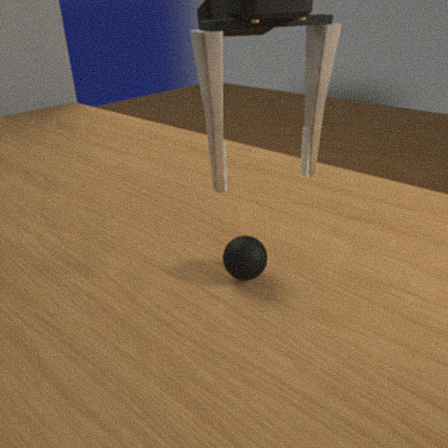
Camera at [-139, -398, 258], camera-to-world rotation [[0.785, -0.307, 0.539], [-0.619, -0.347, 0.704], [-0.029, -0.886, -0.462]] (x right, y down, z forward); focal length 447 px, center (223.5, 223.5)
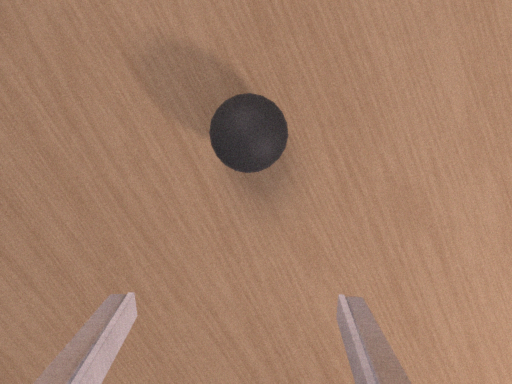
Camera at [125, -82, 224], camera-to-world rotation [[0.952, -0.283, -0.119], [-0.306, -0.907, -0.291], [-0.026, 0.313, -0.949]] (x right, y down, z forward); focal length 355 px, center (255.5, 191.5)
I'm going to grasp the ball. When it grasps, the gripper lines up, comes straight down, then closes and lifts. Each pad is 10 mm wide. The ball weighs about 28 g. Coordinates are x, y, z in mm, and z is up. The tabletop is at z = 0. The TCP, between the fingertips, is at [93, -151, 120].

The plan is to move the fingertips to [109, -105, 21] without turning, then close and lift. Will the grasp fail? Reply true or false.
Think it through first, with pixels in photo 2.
Open fingertips: [189, 125] and [312, 125]
Their height above the table: 21 mm
Way in: clear.
The fingers overlap it by 24 mm from their tips.
Width at the pads: 44 mm
Once gripped, the pads press on it head-on.
Weight: about 28 g
Center of mass: [248, 133], 4 mm horizontally from the middle of where it's gripped
The pads can hold that.
Answer: false

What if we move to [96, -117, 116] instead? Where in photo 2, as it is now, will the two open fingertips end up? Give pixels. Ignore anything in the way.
[107, 209] and [319, 210]

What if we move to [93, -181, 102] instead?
[179, 335] and [345, 338]

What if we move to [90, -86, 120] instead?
[40, 129] and [274, 129]

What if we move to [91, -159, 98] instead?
[157, 288] and [326, 289]

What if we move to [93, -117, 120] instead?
[93, 218] and [311, 219]

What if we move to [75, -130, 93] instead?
[98, 231] and [268, 233]

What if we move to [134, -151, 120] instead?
[248, 273] and [459, 275]

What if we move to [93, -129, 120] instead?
[109, 250] and [321, 252]
